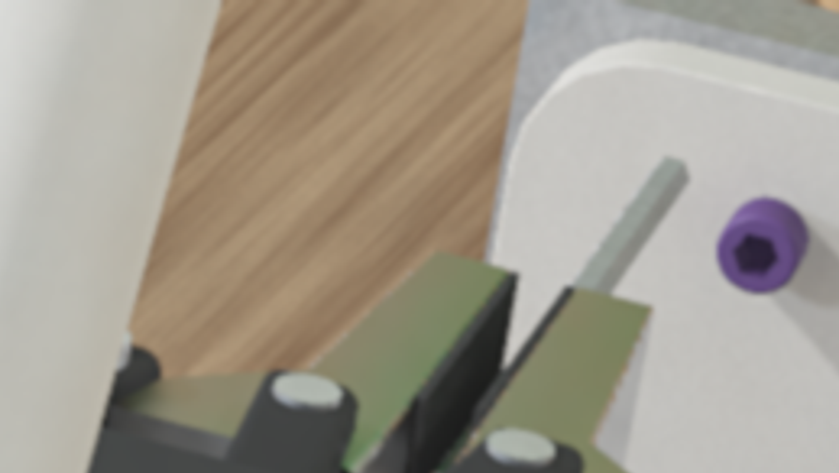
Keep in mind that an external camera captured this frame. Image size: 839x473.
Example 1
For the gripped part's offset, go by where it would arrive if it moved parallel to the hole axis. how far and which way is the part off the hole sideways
5.6 mm left

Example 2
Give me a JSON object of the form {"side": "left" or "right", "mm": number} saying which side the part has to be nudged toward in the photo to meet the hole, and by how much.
{"side": "right", "mm": 5.6}

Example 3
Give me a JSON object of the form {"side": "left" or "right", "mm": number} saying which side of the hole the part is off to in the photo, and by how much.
{"side": "left", "mm": 5.6}

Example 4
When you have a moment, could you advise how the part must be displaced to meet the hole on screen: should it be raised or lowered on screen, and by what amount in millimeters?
Lowered, 9.8 mm

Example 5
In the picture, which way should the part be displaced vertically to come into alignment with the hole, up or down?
Down

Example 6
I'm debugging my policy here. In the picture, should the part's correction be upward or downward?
Downward
